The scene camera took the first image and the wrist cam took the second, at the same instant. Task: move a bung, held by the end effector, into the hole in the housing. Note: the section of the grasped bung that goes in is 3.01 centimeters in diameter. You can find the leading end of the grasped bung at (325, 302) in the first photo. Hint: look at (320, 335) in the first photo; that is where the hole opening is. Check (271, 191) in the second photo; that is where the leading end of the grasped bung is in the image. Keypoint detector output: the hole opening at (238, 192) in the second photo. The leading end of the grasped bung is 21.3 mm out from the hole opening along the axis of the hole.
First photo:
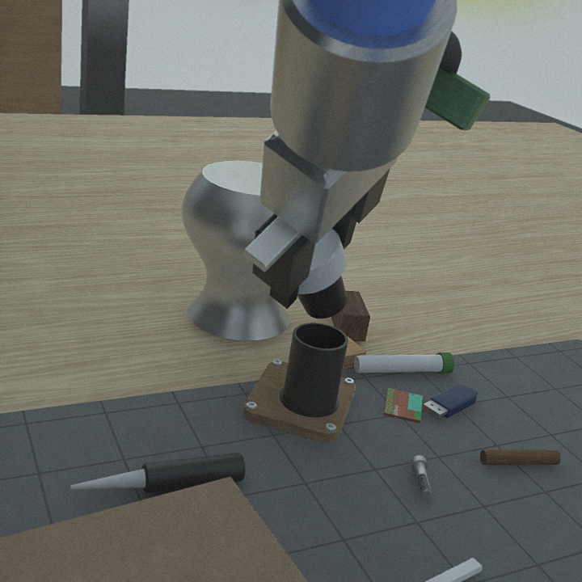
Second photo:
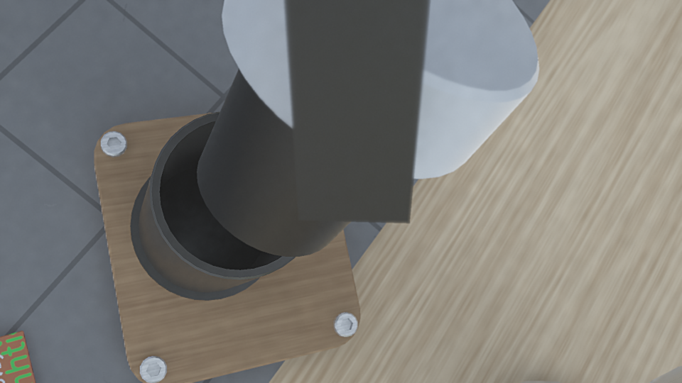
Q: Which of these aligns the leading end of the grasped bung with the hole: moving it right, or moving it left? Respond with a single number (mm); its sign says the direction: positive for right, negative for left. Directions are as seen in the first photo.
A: 0.5
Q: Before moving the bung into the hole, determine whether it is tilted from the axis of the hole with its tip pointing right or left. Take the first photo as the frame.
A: Right
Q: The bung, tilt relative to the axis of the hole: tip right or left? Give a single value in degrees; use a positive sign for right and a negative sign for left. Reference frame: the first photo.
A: 22
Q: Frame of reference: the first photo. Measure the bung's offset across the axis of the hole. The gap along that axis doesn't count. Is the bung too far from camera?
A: Yes
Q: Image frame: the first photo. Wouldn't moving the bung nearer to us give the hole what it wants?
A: Yes
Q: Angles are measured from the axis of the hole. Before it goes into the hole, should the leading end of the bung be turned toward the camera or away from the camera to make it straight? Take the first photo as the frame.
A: toward
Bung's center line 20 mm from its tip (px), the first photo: (316, 279)
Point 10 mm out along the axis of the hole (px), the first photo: (323, 321)
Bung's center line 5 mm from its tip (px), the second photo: (283, 173)
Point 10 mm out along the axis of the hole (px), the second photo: (248, 183)
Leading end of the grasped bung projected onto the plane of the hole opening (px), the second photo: (248, 211)
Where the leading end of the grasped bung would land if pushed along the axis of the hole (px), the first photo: (320, 332)
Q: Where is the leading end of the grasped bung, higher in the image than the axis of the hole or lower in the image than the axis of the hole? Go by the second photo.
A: Lower
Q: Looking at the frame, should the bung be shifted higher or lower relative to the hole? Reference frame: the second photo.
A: Higher
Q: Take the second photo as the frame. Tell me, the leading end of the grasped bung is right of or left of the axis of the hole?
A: Right
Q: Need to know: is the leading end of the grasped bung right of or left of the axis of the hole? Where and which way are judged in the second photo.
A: Right
